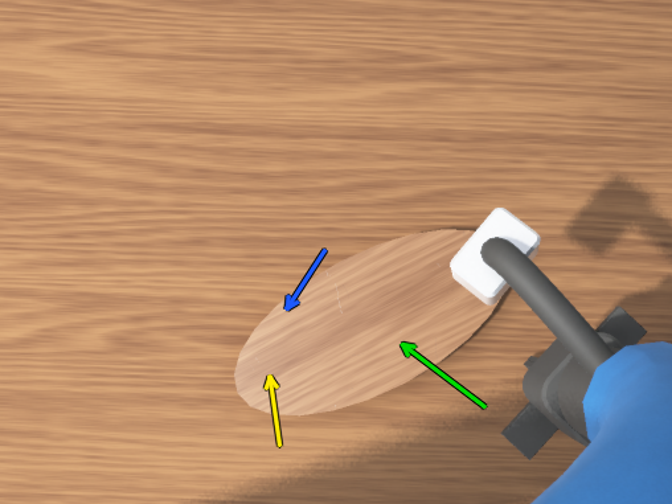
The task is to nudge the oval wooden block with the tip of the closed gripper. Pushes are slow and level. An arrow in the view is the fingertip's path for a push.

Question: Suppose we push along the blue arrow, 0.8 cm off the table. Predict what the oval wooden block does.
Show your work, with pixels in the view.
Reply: The push goes from [324, 250] to [287, 308].
In the view, it goes mostly down.
The center of mass is at [372, 321].
The push's line passes left of the center of mass.
Pushing down, left of the center of mass, turns it counterclockwise.
Answer: It slides, and turns counterclockwise by about 10° (seen from above).
